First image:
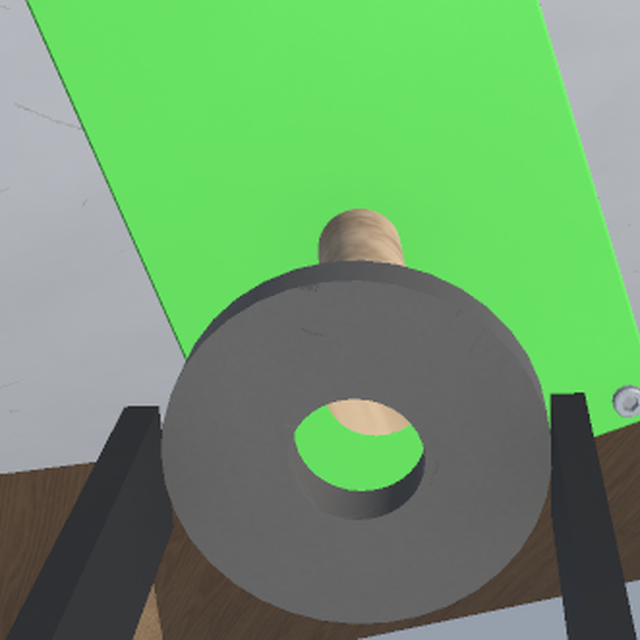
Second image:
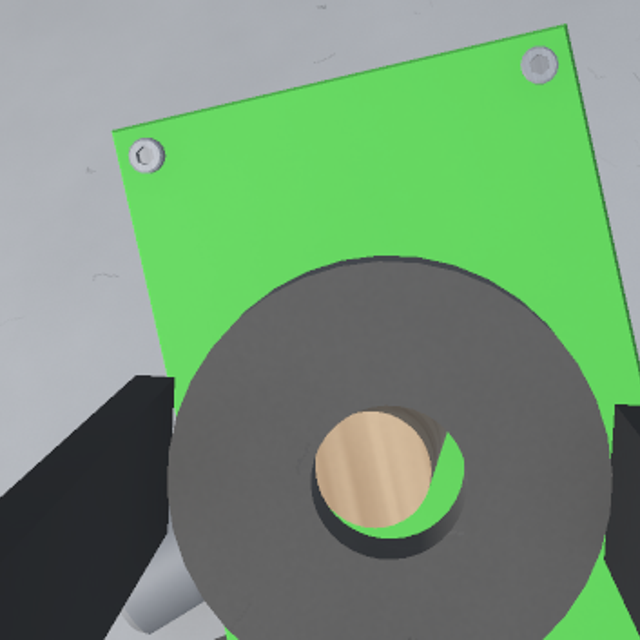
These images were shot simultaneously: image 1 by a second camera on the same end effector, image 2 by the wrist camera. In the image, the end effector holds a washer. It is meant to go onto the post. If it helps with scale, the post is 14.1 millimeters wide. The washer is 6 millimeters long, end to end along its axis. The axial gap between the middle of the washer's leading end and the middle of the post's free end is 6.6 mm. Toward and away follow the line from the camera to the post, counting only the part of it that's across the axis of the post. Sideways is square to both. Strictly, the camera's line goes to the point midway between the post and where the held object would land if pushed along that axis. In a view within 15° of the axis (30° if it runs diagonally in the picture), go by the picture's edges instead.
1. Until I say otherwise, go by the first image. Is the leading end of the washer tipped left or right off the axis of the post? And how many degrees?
right, 6.8°
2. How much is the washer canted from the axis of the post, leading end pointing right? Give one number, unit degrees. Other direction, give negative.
6.8
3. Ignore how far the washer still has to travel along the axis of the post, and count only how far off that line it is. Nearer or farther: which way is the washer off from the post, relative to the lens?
Farther
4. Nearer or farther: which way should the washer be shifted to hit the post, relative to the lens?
Nearer
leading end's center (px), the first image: (360, 433)
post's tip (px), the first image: (378, 388)
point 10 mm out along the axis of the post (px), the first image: (383, 425)
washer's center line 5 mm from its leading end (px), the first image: (357, 454)
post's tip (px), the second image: (372, 469)
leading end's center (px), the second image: (389, 465)
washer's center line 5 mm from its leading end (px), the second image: (389, 478)
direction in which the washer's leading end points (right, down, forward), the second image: [0.02, -0.06, 1.00]
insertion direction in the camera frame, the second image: [0.14, -0.06, 0.99]
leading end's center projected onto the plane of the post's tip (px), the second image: (397, 449)
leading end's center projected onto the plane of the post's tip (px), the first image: (357, 408)
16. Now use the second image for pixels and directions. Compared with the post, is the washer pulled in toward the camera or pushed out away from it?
Pulled in
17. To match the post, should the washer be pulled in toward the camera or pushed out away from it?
Pushed out
